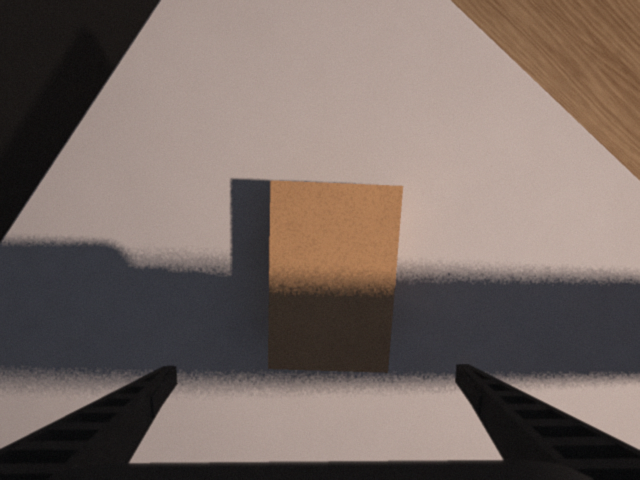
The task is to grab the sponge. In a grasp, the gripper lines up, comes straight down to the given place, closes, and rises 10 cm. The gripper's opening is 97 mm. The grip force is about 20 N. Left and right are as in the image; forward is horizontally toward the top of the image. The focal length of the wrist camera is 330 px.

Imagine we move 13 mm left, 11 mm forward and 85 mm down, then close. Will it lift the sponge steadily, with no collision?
No

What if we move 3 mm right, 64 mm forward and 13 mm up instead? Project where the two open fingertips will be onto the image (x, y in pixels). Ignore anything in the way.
(152, 190) and (503, 190)

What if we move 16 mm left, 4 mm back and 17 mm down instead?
(156, 360) and (397, 359)

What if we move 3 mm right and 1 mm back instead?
(187, 376) and (464, 374)
